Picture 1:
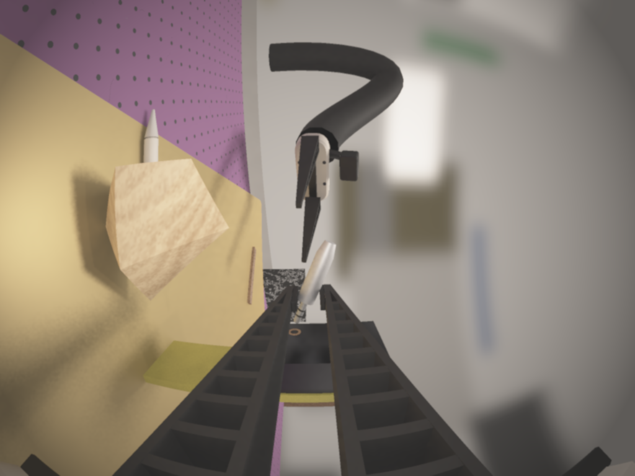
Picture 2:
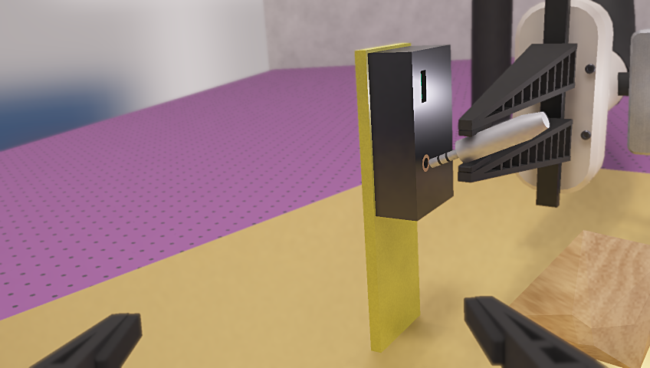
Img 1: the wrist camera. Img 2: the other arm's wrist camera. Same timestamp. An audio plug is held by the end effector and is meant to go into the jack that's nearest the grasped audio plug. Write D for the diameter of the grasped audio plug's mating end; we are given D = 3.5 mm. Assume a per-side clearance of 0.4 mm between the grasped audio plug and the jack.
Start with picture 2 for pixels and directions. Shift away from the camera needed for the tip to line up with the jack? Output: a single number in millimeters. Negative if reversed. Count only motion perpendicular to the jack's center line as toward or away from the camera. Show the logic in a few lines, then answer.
Picture 2: tip at [430, 163], jack at [425, 163]
Picture 1: tip at [296, 322], jack at [294, 331]
Let g be the gap along the axis, d the offset away from picture 2's camera, and s the offset downward in picture 2
s ≈ 0.2 mm
In picture 2 it looks 1.7 mm out along the axis: 0.92 g + 0.4 d = 1.7
In picture 1 it looks 5.3 mm out along the axis: 0.86 g - 0.47 d + 0.17 s = 5.3
Solving: g = 3.7 mm, d = -4.4 mm
=> 4.4

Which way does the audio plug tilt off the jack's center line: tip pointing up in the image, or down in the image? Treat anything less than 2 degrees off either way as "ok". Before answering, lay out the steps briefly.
Tip at [430, 163]
30 mm back along its center line: [500, 137]
If it were straight, that would be at [506, 169]
The difference has a component of 31.4 px up in the image
At about 2.76 px/mm, that's 31.4 / 2.76 = 11.4 mm
Its back end leans asin(11.4 / 30) = 22° that way, so its tip points down in the image
=> down

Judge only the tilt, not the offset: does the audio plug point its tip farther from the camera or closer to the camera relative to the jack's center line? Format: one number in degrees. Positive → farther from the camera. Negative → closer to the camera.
6
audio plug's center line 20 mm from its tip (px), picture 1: [309, 290]
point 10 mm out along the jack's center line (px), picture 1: [293, 315]
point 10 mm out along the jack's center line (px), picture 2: [449, 164]
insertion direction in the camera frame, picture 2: [-0.84, -0.08, 0.54]
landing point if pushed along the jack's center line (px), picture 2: [421, 163]
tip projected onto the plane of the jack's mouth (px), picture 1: [296, 328]

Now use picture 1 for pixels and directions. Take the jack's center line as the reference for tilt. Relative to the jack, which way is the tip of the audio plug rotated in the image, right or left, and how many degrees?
Left, 23 degrees

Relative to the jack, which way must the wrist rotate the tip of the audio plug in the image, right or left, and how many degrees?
Right, 23 degrees
